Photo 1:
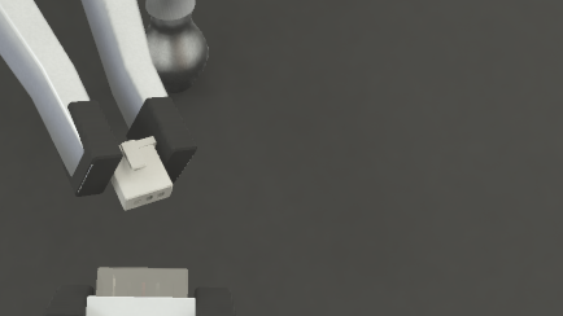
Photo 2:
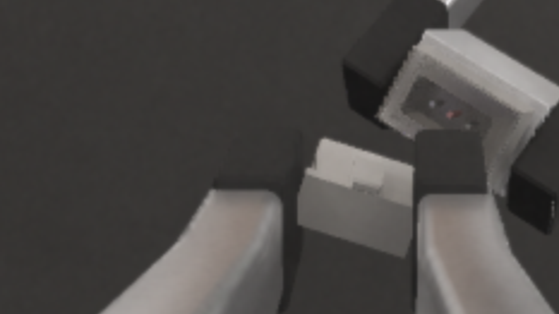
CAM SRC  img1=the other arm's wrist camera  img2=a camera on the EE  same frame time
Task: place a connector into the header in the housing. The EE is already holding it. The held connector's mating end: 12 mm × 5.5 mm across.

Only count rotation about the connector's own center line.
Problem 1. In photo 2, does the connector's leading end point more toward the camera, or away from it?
Away
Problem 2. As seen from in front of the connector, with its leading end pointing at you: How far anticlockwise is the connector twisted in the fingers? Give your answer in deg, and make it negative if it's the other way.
18
